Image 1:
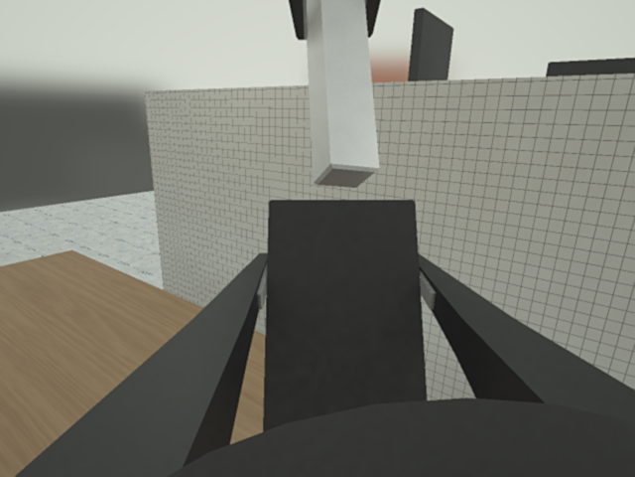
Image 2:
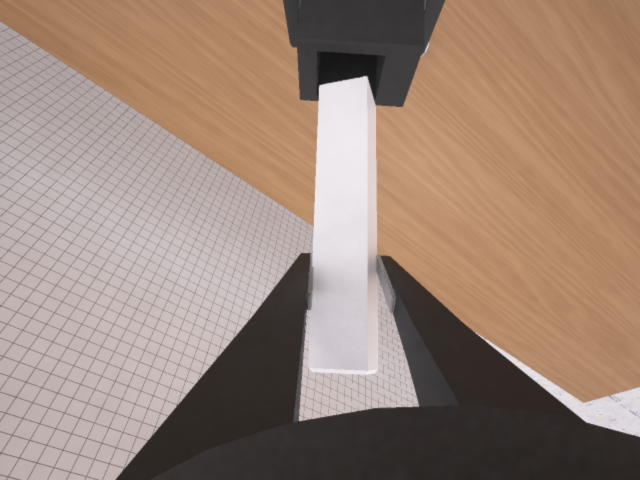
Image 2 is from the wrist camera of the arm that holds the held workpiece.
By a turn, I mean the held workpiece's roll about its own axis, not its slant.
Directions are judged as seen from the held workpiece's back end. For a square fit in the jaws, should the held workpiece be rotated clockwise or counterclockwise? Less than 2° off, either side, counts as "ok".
clockwise
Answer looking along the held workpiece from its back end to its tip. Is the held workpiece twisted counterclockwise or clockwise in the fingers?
counterclockwise
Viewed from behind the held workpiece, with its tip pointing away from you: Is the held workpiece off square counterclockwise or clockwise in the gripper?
counterclockwise
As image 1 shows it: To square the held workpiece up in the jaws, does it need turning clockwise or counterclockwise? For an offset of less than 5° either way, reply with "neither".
counterclockwise
